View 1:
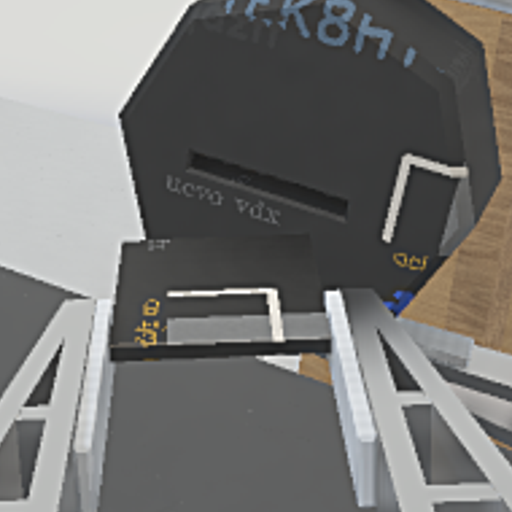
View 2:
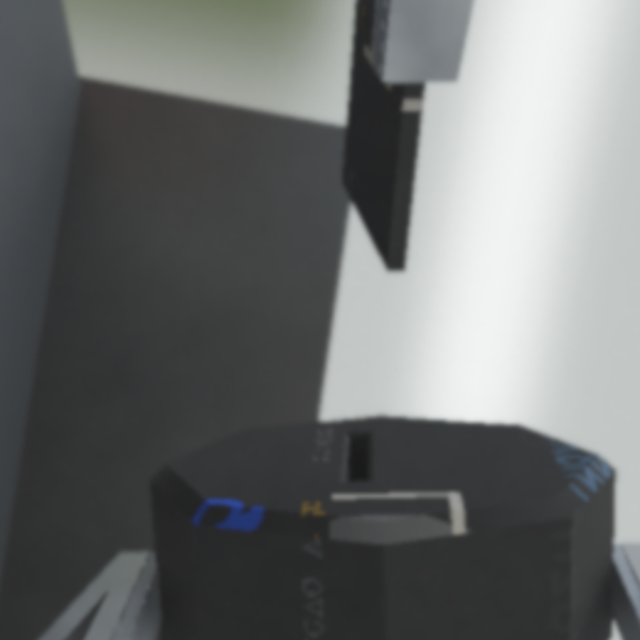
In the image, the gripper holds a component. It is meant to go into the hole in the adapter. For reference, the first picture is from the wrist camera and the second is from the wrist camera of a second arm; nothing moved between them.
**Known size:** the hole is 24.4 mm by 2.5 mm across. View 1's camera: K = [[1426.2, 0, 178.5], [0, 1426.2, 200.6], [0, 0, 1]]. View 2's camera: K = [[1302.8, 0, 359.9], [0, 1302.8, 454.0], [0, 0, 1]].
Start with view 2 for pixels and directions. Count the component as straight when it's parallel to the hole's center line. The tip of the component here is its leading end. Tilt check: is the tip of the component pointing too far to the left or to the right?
left
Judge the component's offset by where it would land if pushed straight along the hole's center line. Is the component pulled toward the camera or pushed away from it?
pulled
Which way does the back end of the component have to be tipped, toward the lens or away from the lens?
Away from the lens
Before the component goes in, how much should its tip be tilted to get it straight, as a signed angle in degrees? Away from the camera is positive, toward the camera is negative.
-21°
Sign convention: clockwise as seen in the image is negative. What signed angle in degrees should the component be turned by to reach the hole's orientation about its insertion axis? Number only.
-14
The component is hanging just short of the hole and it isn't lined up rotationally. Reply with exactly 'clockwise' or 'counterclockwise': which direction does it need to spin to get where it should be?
clockwise
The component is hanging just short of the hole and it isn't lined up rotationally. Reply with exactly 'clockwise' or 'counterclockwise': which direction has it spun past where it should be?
counterclockwise
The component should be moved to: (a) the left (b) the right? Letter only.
a
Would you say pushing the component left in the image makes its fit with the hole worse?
No
